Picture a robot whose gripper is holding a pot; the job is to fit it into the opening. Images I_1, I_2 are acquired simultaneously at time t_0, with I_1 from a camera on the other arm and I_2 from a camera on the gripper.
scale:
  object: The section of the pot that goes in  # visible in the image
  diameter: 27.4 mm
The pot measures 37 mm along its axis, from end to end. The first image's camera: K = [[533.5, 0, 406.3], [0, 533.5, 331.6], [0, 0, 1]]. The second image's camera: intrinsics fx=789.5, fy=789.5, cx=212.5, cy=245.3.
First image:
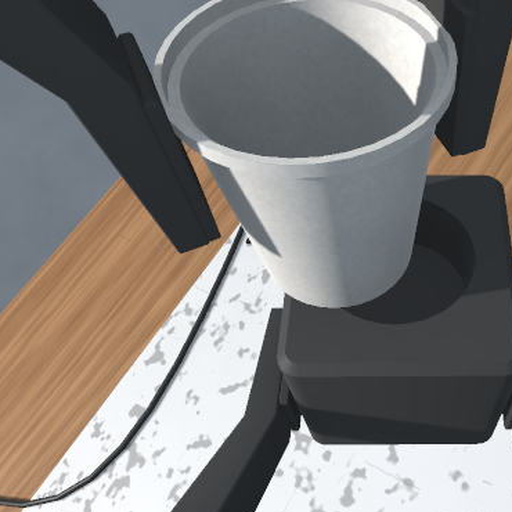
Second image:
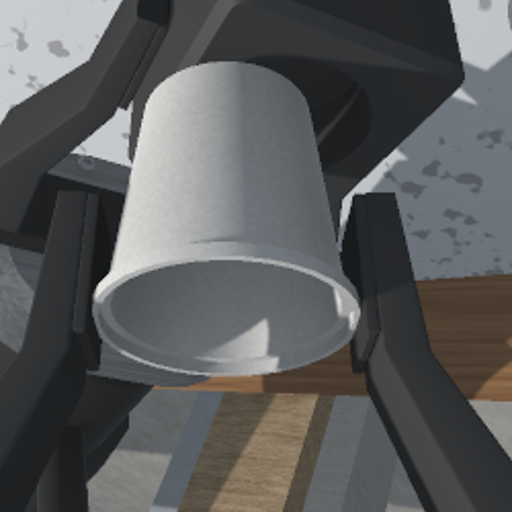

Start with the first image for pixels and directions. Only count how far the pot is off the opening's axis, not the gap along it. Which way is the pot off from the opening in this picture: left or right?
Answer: left
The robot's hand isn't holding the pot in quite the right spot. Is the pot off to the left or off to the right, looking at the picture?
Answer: It's off to the left.
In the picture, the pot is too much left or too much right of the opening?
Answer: Too much left
